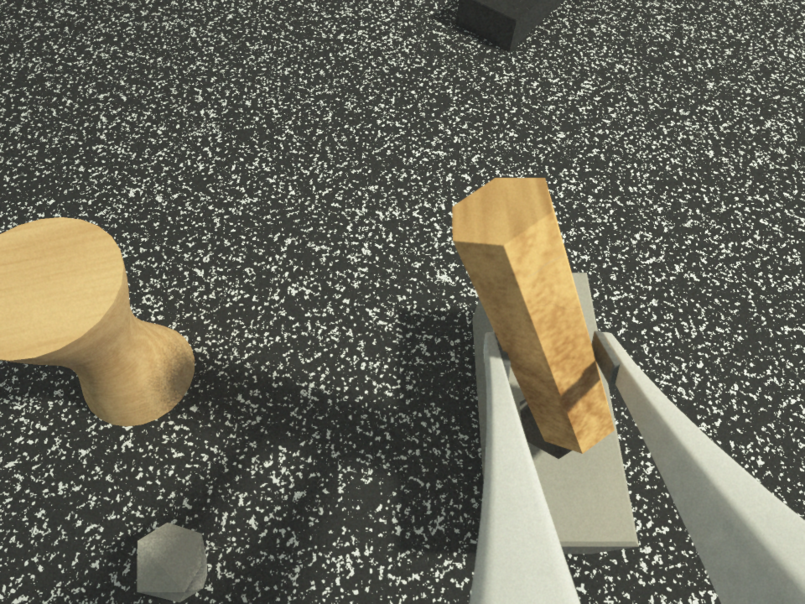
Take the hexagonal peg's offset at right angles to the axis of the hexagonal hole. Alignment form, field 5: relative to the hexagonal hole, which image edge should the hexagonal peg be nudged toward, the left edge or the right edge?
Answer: Left edge
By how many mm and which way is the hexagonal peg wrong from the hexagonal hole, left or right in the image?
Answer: 4 mm right
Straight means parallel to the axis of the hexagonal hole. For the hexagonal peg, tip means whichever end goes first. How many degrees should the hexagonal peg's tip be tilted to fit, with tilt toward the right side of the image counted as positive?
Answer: -25°
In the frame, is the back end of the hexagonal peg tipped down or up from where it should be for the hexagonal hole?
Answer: up
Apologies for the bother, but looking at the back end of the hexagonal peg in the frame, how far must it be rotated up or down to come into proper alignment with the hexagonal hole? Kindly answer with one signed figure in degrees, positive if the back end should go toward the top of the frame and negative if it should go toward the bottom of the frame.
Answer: -16°
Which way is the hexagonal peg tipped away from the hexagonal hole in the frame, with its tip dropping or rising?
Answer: dropping
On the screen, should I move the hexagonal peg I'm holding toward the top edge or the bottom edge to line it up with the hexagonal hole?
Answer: top
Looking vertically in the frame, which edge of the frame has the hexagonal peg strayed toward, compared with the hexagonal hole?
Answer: The bottom edge
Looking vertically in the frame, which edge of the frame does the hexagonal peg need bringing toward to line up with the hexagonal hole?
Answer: The top edge
